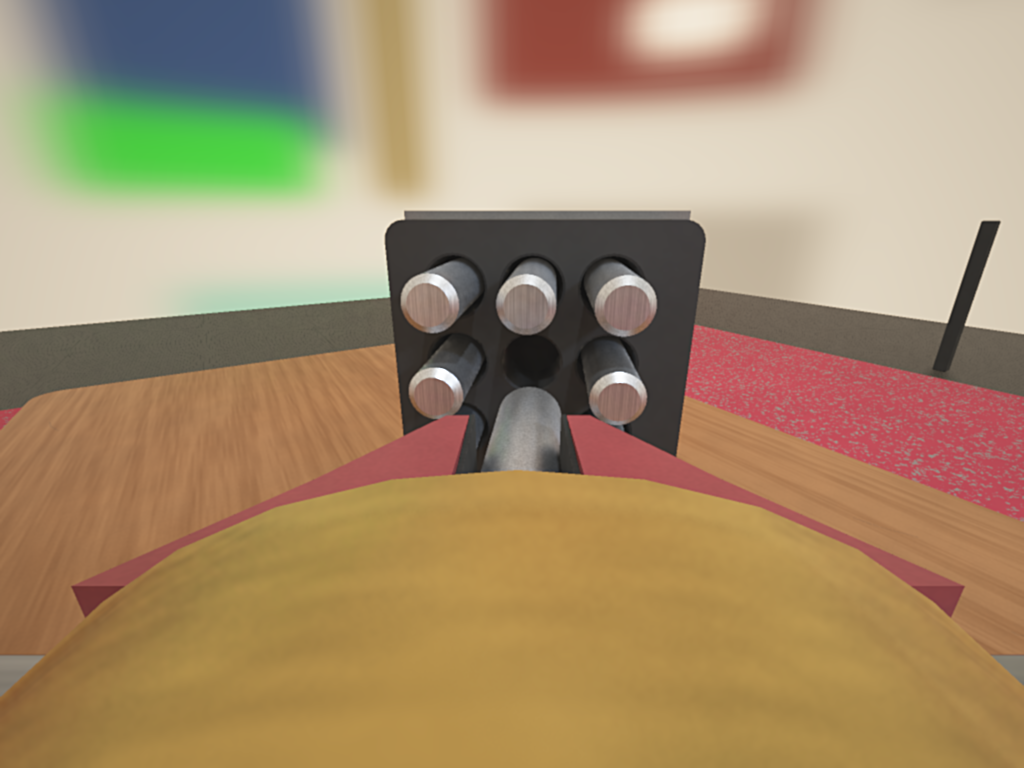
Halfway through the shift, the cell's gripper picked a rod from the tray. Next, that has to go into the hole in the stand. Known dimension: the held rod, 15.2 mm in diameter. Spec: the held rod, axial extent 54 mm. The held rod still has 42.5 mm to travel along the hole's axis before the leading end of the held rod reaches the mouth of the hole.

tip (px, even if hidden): [530, 413]
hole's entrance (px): [531, 363]
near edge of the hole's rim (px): [535, 335]
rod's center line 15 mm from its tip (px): [526, 440]
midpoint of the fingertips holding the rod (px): [517, 456]
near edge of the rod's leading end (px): [533, 392]
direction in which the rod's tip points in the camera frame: [0.08, -0.35, 0.93]
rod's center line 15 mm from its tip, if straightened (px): [526, 440]
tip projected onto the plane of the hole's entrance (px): [536, 362]
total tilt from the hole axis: 0°
